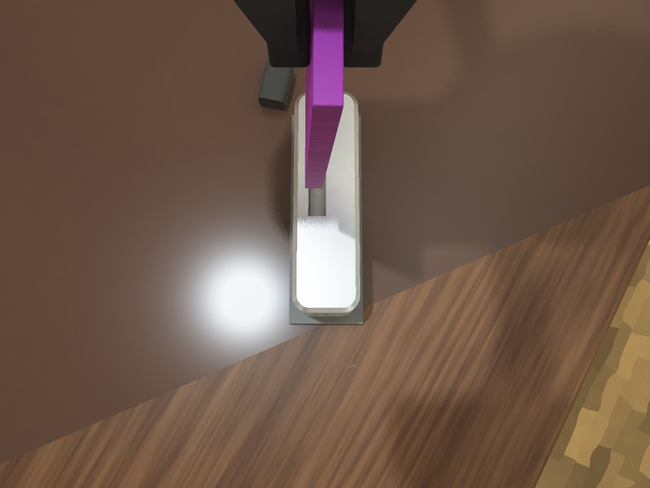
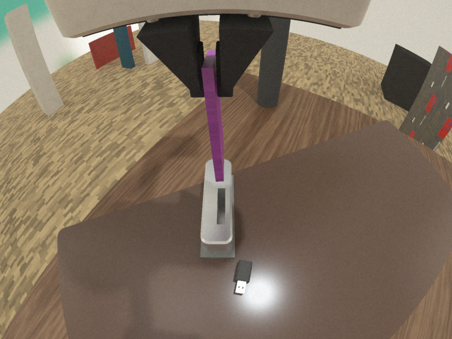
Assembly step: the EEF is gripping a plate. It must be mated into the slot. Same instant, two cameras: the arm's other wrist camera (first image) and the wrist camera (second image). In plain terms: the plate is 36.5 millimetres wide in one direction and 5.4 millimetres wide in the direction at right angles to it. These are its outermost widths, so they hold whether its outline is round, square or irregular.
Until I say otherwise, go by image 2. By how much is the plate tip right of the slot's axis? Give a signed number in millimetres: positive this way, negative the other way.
0.5
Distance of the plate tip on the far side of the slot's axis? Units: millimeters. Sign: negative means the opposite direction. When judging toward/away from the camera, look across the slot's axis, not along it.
4.6
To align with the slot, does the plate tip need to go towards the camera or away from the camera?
Towards
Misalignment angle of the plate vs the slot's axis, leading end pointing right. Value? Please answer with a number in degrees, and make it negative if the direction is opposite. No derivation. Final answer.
3
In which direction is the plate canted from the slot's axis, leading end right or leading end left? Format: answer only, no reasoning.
Right
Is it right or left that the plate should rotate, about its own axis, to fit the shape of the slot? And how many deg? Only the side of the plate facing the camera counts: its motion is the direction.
0 degrees
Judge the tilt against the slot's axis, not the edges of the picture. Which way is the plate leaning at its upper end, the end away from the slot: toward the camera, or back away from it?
Back away from it
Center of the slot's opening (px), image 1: (317, 171)
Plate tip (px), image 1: (313, 131)
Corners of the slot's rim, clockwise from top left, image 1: (308, 128), (326, 128), (325, 216), (308, 216)
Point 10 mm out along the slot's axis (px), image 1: (316, 163)
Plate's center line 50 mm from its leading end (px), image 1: (321, 66)
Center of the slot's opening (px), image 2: (221, 205)
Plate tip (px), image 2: (220, 162)
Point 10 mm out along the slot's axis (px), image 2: (221, 199)
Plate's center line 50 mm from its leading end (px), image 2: (214, 100)
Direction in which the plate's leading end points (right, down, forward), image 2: [0.06, 0.70, 0.71]
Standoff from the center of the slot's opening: 54.5 mm
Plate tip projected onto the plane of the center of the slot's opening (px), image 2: (221, 201)
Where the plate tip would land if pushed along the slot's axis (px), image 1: (316, 182)
